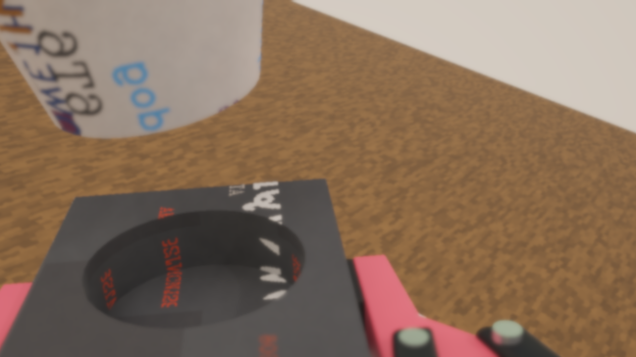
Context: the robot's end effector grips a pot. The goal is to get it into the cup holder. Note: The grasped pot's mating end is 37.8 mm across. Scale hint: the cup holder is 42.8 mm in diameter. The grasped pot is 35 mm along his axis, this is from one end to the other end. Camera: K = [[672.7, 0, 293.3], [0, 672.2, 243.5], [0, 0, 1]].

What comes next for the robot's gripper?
Swing the pot's rear end 6 degrees to the right and 4 degrees away from the viewer, pivoting on its leading end. Shift the pot 2.2 mm to the right and 8.5 mm toward the viewer. Then guide it straight in.
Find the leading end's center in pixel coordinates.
(156, 88)
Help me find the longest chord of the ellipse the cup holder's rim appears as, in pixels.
224 px
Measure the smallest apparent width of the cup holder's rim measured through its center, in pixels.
114 px
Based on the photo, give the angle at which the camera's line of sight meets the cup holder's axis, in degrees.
59 degrees
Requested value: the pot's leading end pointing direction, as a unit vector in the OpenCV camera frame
[0.14, 0.80, 0.58]
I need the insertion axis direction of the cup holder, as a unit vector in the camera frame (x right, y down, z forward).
[0.05, 0.86, 0.50]
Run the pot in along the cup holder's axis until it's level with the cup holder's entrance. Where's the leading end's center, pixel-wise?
(180, 241)
